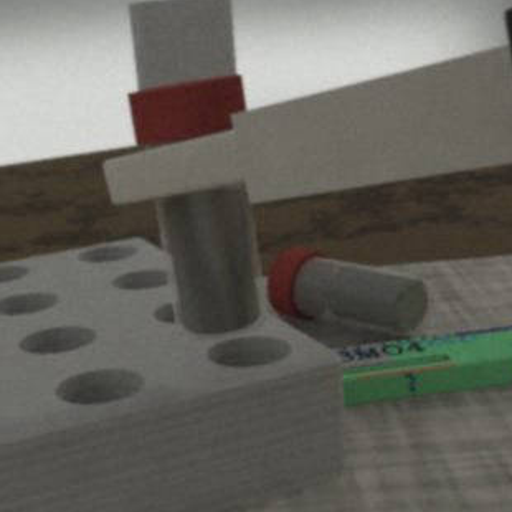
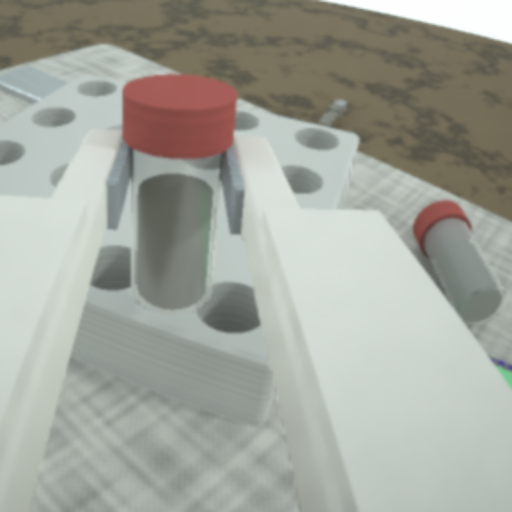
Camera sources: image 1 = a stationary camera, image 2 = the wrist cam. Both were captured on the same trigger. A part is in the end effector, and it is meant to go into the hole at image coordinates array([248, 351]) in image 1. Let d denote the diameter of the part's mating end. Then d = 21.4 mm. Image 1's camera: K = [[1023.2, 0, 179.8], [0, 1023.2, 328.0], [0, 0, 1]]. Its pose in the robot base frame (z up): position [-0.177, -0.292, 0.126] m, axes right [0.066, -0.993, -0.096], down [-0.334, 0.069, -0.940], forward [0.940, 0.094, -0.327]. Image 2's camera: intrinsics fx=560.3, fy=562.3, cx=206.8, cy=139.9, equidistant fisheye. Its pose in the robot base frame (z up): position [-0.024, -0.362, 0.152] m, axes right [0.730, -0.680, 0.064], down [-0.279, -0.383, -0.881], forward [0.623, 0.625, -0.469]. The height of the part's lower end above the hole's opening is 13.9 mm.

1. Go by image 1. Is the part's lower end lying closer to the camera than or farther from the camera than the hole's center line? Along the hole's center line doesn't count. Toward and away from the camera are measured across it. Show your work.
Image 1: tip at (222, 327), hole at (248, 351)
Image 2: tip at (171, 292), hole at (231, 306)
Let g be the gap along the axis, d the offset away from image 1's camera, and s the offset to the right in image 1
s ≈ -5.9 mm
In image 1 it looks 6.1 mm out along the axis: 0.94 g + 0.35 d = 6.1
In image 2 it looks -16.5 mm across the axis (right is positive): 0.61 d + 0.79 s = -16.5
Solving: g = 13.7 mm, d = -19.4 mm
=> Closer

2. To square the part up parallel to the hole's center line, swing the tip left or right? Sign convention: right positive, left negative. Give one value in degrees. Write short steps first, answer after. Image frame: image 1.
Tip at (222, 327)
50 mm back along its center line: (188, 112)
If it were straight, that would be at (203, 112)
The difference has a component of 15.3 px left
At about 4.54 px/mm, that's 15.3 / 4.54 = 3.4 mm
Its rear end leans asin(3.4 / 50) = 4° that way, so its tip points right
=> -4

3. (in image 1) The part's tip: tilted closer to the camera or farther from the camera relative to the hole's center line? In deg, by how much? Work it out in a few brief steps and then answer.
If it were straight, the part would be seen about 71° from end-on
It's seen about 75° from end-on
Its rear end leans 75 - 71 = 4° farther from the camera, so its tip points closer to the camera
=> 4 deg closer
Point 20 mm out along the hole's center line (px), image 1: (242, 276)
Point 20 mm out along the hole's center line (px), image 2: (238, 255)
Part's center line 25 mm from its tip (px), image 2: (174, 212)
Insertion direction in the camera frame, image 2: [-0.06, 0.88, 0.47]
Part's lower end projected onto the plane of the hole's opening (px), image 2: (170, 327)
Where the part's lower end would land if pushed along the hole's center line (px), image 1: (227, 381)
